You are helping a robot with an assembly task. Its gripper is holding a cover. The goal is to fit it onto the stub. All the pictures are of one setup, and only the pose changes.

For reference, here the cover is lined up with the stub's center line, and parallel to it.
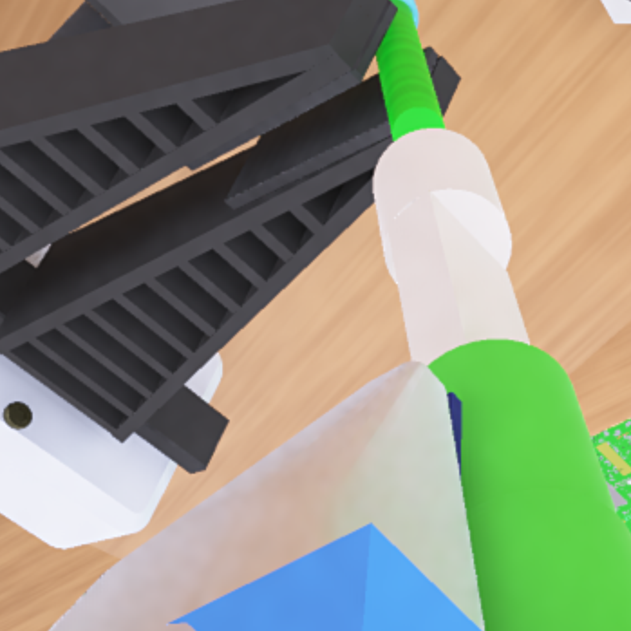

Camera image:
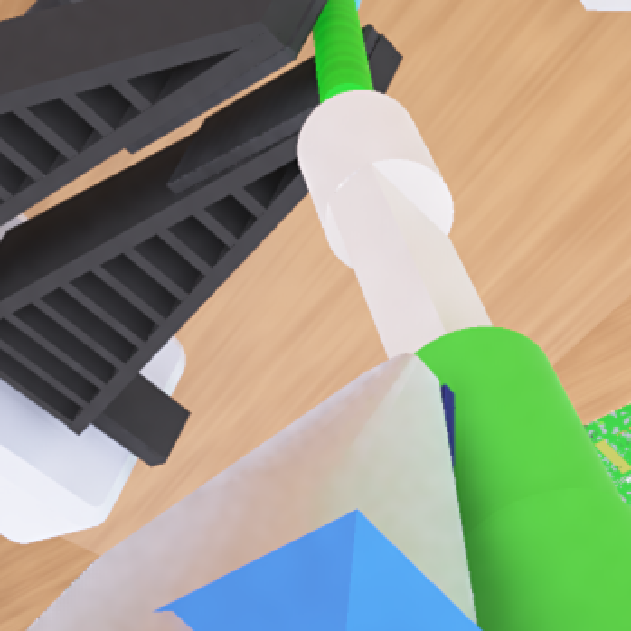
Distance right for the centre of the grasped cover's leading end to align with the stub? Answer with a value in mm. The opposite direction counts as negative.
0
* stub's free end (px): (349, 110)
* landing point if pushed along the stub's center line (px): (349, 98)

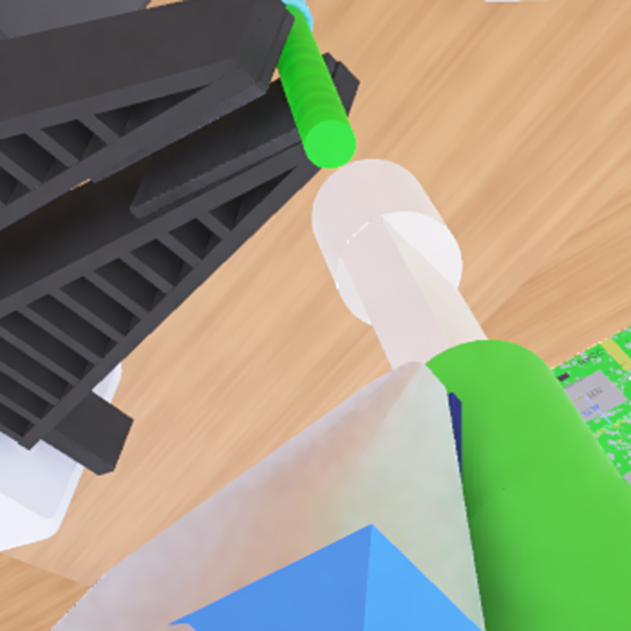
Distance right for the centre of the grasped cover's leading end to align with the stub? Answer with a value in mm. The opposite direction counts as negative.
-1
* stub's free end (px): (330, 144)
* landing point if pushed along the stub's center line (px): (339, 138)

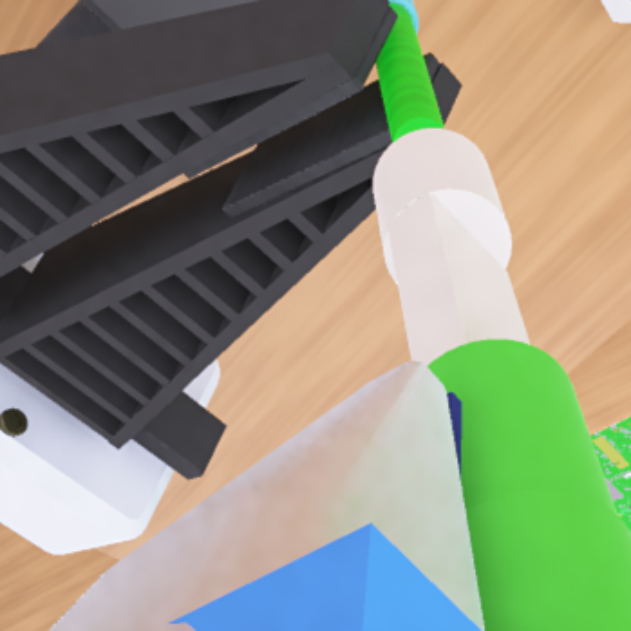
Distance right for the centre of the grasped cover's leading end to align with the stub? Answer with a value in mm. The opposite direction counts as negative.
0
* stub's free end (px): (420, 143)
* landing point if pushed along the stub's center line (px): (421, 143)

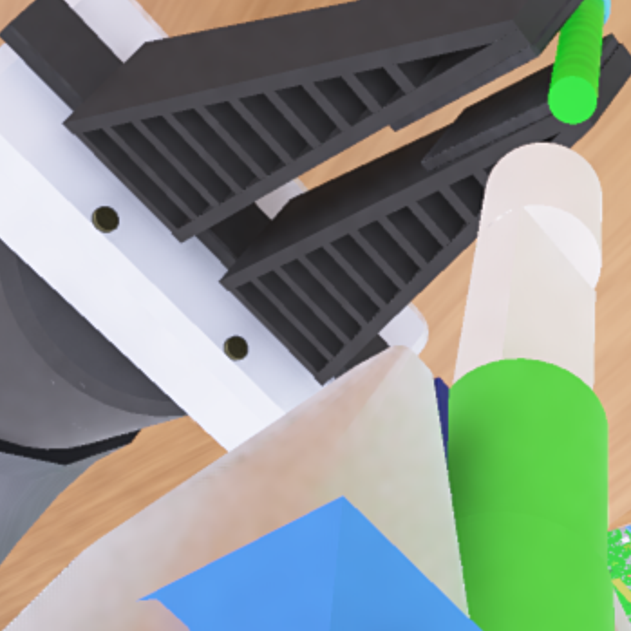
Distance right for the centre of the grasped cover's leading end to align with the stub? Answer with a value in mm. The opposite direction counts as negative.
2
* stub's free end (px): (572, 100)
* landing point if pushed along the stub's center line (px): (559, 96)

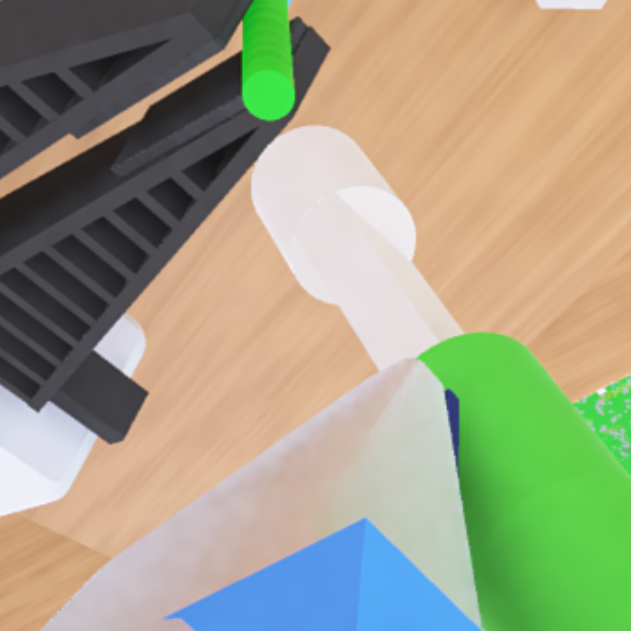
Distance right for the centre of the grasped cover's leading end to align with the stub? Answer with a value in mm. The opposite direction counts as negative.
-4
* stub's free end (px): (268, 95)
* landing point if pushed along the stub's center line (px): (301, 85)

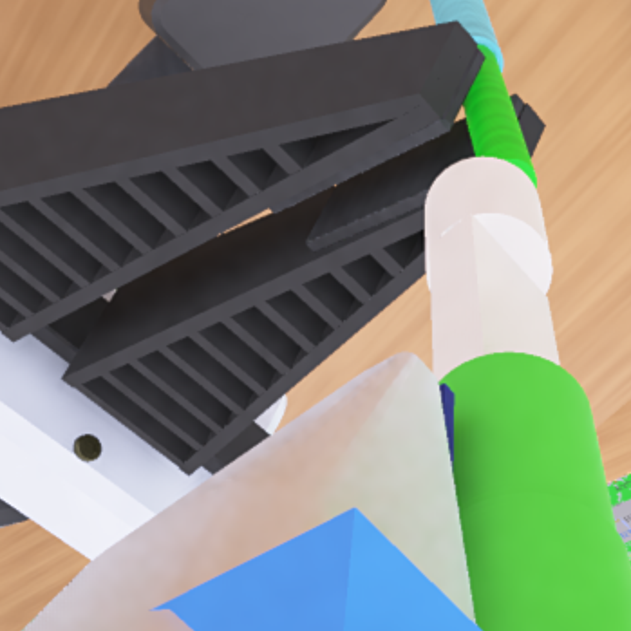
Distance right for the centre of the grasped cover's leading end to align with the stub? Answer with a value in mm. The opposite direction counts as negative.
4
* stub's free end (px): (510, 184)
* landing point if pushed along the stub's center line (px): (474, 178)
